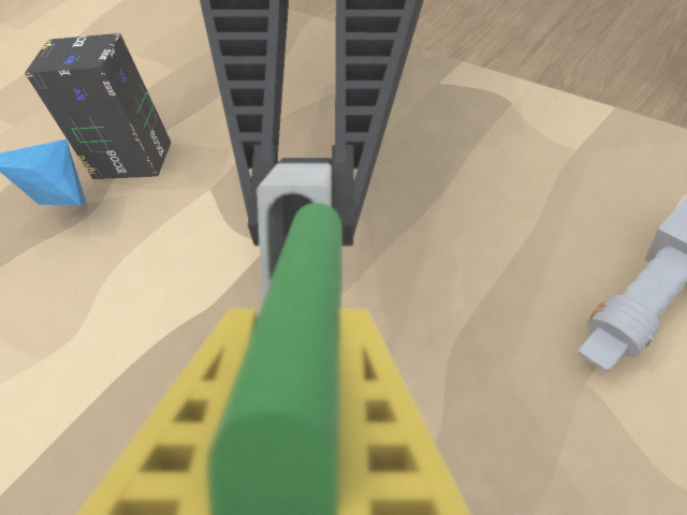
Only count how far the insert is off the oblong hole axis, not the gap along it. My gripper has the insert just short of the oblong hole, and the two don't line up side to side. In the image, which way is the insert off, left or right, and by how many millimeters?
Right, 6 mm
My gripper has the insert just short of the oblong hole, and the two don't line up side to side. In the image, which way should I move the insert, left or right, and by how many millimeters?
Left, 6 mm
